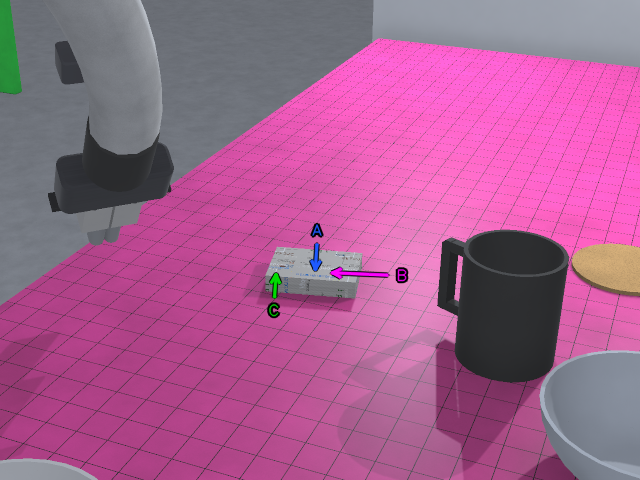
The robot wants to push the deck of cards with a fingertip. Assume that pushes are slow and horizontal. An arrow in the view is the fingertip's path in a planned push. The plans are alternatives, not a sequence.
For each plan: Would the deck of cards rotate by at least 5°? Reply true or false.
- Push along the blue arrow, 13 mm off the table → false
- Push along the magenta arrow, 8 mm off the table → false
